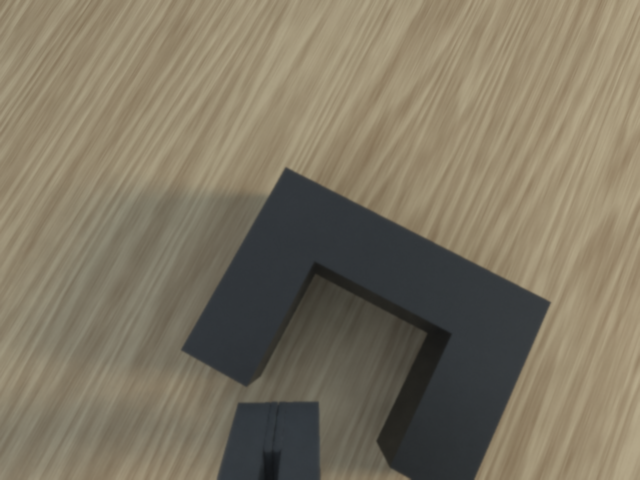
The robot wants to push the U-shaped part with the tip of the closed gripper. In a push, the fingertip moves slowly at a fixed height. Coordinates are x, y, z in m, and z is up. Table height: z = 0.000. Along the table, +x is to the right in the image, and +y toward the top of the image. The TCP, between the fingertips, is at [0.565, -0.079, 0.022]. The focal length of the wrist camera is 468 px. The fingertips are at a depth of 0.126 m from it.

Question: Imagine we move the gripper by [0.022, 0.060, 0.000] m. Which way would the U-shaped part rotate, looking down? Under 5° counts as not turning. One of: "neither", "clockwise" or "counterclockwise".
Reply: clockwise

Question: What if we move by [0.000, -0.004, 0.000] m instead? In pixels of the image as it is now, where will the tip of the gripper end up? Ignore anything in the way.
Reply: [279, 443]

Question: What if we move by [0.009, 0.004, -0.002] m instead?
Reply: [314, 411]

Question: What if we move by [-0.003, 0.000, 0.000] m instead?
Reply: [270, 428]

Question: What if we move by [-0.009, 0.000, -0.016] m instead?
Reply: [253, 418]

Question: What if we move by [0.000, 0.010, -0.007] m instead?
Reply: [282, 387]
